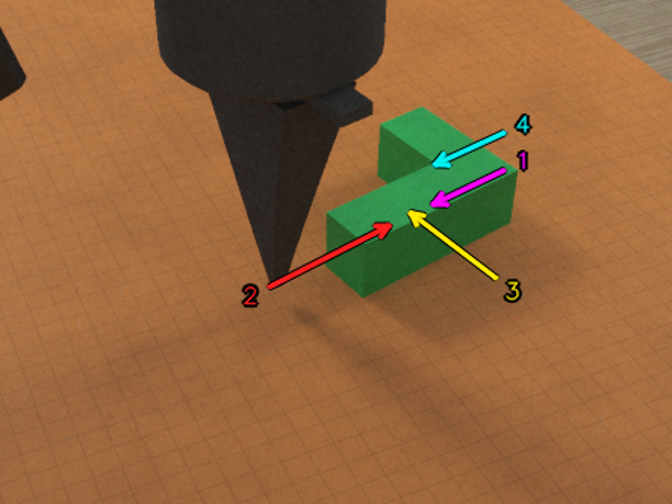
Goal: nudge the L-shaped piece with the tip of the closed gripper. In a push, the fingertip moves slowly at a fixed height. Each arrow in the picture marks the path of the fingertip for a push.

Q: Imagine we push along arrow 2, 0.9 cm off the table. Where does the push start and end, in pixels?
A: From (269, 286) to (388, 225)

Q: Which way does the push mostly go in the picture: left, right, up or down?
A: right

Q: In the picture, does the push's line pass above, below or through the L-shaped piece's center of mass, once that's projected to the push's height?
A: Through it

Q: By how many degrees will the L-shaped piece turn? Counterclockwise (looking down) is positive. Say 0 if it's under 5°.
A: 0
